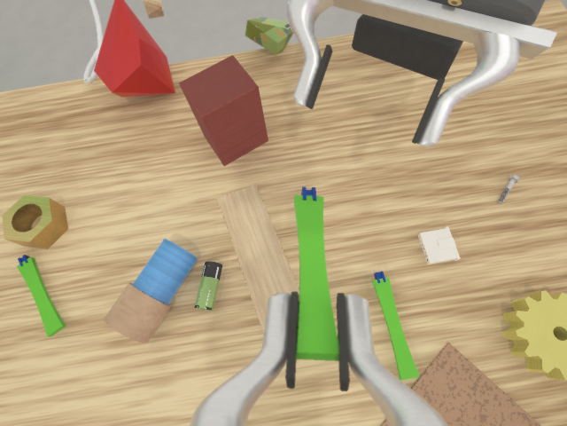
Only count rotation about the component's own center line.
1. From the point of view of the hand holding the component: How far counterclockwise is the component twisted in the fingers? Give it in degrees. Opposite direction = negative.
-7
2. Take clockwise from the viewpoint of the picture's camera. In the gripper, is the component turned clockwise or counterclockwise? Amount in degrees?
7° clockwise
